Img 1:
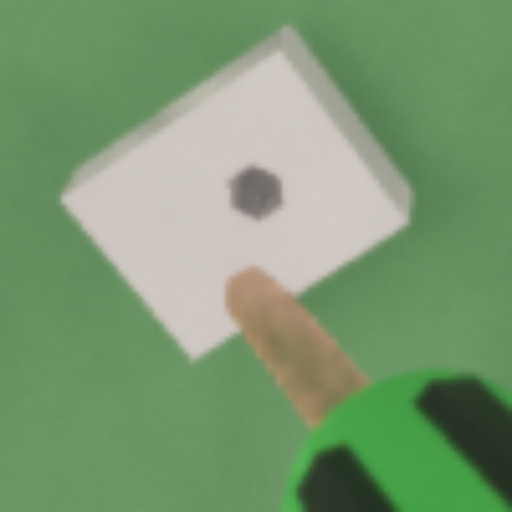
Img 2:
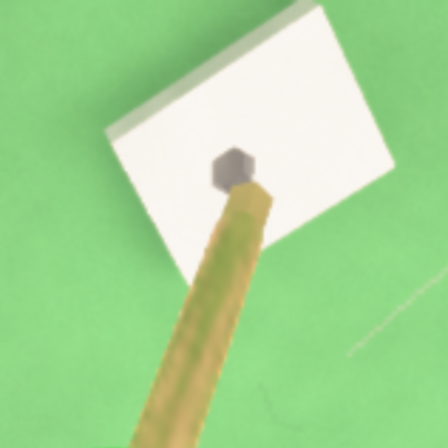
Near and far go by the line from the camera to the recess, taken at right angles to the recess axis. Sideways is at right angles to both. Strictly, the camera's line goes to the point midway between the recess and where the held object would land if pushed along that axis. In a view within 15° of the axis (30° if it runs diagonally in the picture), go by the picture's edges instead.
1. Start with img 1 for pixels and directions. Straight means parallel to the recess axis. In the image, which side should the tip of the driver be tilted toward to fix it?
Right

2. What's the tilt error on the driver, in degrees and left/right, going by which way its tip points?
12° left

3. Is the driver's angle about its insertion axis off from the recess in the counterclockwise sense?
No.

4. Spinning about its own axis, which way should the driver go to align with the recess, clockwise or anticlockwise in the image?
It should go anticlockwise.

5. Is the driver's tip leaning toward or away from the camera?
It's leaning away from the camera.

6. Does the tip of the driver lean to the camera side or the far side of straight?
It leans to the far side, by 17°.

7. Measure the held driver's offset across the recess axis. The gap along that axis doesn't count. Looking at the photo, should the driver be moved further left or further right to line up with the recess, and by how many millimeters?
Further left, 3 mm

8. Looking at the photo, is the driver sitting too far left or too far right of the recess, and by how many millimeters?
Too far right, 3 mm
